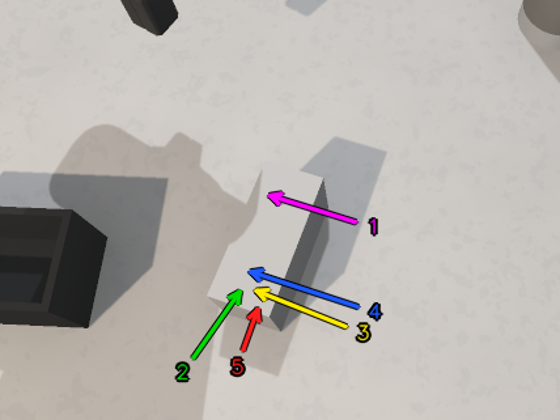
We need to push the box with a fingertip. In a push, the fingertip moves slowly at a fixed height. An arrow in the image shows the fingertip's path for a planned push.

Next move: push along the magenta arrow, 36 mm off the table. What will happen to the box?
It slides, and turns counterclockwise by about 45° (seen from above).
